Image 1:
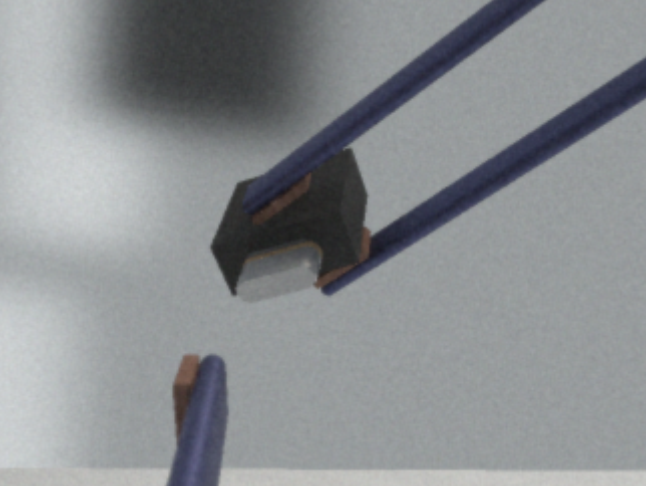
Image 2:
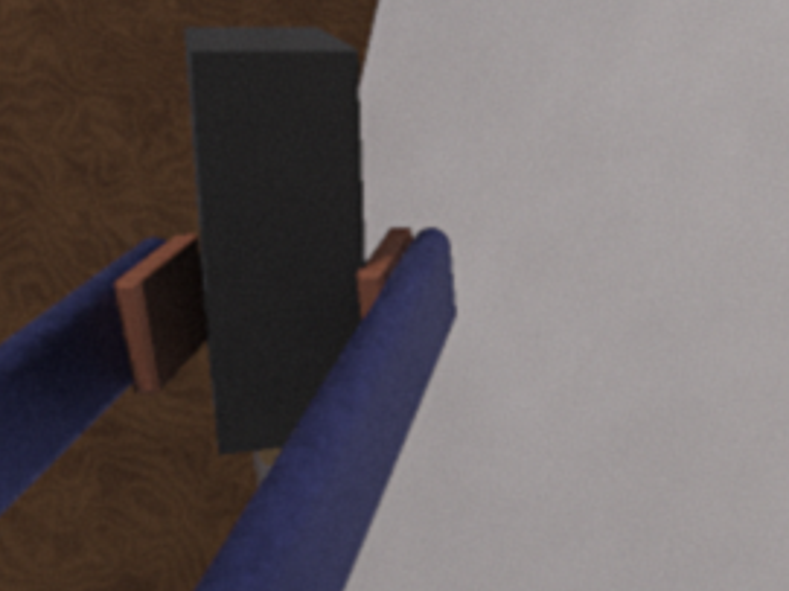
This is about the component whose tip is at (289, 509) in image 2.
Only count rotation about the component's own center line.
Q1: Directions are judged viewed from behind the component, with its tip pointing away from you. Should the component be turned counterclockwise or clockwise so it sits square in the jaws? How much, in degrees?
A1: Clockwise, 20.2 degrees
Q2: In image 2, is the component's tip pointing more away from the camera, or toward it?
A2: Away
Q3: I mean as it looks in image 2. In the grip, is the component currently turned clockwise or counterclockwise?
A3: Counterclockwise
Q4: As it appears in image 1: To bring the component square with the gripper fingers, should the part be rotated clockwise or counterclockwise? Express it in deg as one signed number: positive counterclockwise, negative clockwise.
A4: 20.2
